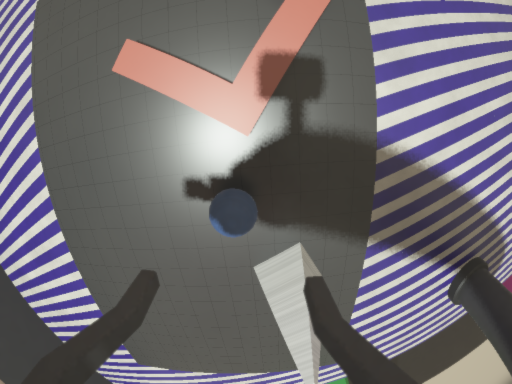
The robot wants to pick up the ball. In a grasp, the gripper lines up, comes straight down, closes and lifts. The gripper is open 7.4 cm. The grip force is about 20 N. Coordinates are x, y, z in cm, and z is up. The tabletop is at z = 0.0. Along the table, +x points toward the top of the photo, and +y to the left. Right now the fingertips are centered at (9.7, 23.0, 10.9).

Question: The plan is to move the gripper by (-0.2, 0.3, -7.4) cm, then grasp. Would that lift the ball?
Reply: No.
